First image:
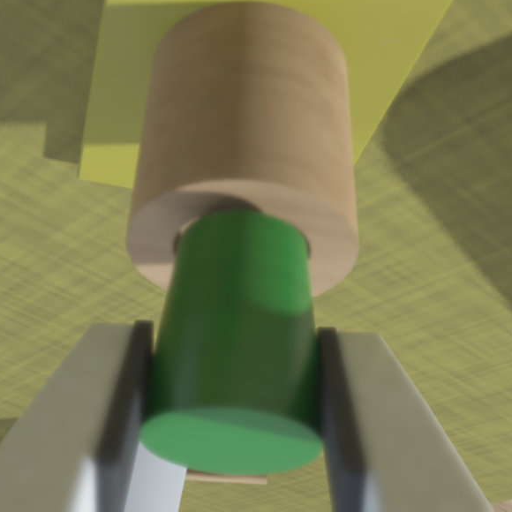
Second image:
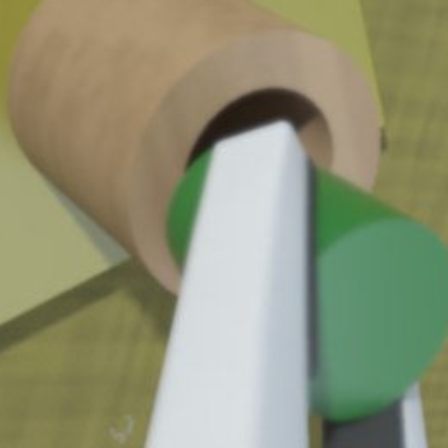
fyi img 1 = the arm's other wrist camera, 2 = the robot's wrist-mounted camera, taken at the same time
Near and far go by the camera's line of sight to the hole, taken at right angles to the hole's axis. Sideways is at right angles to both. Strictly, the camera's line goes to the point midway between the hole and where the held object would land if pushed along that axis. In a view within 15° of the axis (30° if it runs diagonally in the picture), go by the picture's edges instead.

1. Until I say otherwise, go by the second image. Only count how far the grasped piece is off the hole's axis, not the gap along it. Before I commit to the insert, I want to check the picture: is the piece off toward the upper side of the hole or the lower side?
It's off toward the lower side in the picture.
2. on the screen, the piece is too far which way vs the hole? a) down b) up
a
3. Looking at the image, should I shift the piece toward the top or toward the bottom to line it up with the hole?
Shift it toward the top of the image.
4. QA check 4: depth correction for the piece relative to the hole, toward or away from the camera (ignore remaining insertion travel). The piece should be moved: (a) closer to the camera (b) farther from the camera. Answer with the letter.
b
